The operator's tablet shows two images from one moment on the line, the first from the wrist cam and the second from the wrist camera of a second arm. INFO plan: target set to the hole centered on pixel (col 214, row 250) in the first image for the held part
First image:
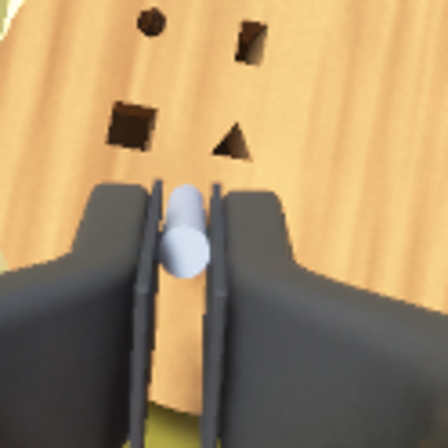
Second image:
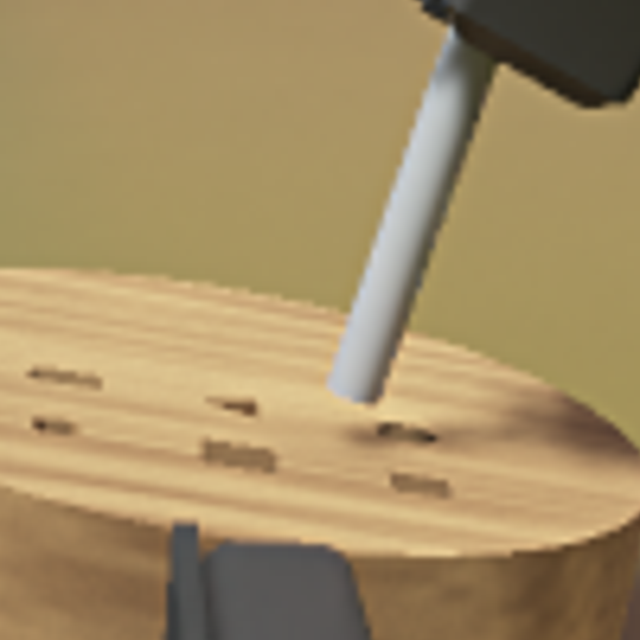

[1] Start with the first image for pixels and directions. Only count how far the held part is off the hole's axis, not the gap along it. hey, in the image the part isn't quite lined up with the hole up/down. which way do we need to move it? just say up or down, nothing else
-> down
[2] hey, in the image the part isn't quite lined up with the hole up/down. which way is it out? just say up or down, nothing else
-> up
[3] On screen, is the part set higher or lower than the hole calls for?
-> higher
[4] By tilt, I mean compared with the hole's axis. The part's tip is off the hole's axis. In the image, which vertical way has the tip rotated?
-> Up
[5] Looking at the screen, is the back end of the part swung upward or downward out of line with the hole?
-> downward
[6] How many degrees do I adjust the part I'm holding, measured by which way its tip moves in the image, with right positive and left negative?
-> -6°
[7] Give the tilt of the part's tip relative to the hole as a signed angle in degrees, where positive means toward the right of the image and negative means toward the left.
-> +6°
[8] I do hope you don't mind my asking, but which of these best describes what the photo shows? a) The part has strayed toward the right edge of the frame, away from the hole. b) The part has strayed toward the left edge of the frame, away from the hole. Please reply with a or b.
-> b
